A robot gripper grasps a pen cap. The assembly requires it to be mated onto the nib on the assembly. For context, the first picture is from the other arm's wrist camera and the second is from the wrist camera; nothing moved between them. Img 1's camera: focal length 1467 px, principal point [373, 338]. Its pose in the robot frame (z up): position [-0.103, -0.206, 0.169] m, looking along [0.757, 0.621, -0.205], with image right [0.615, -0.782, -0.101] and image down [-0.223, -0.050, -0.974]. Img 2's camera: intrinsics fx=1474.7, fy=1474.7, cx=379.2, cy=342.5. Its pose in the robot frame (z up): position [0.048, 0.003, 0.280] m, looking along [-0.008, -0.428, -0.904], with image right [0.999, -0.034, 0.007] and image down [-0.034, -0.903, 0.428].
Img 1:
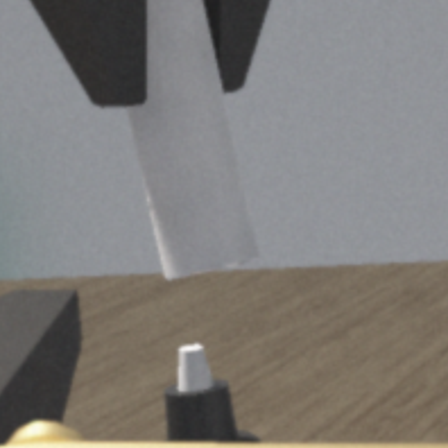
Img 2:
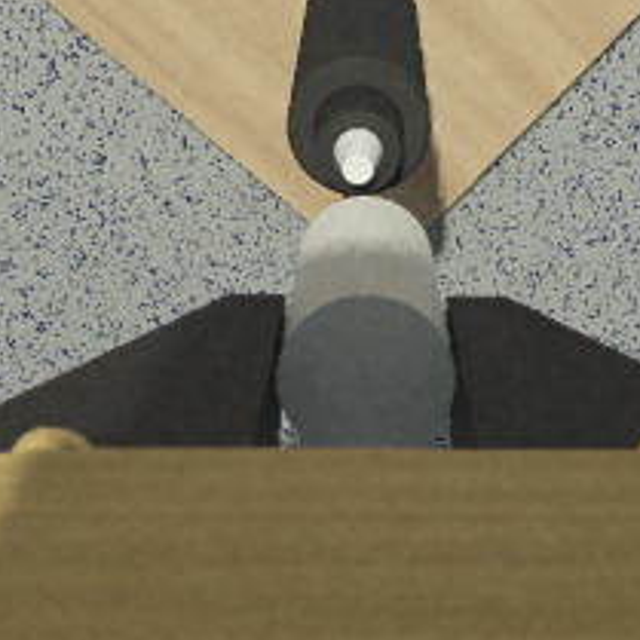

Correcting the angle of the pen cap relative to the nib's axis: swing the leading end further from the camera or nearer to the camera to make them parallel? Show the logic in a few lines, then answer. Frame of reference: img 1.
If it were straight, the pen cap would be seen about 82° from end-on
It's seen about 88° from end-on
Its back end leans 88 - 82 = 6° further from the camera, so its leading end points nearer to the camera
So: further
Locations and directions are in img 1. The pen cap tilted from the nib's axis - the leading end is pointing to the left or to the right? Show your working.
Leading end at [213, 269]
30 mm back along its center line: [166, 64]
If it were straight, that would be at [187, 60]
The difference has a component of 20.8 px to the left
At about 7.07 px/mm, that's 20.8 / 7.07 = 2.9 mm
Its back end leans asin(2.9 / 30) = 6° that way, so its leading end points to the right
So: right
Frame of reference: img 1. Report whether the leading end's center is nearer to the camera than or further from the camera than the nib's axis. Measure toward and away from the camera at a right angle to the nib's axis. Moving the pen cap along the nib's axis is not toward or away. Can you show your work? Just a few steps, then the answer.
Img 1: leading end at [213, 269], nib at [191, 348]
Img 2: leading end at [365, 261], nib at [357, 169]
Let g be the gap along the axis, d the offset away from img 1's camera, and s the offset to the right in img 1
s ≈ 4.7 mm
In img 1 it looks 11.0 mm out along the axis: 0.98 g + 0.2 d = 11.0
In img 2 it looks 9.6 mm out along the axis: 0.32 g - 0.72 d + 0.62 s = 9.6
Solving: g = 12.0 mm, d = -3.9 mm
So: nearer
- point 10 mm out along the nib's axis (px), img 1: [182, 282]
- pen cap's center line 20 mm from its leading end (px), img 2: [365, 313]
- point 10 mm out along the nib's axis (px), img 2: [357, 200]
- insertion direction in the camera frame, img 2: [-0.01, -0.43, 0.90]
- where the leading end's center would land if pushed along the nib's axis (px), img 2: [365, 221]
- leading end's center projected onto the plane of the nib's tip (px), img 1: [223, 349]
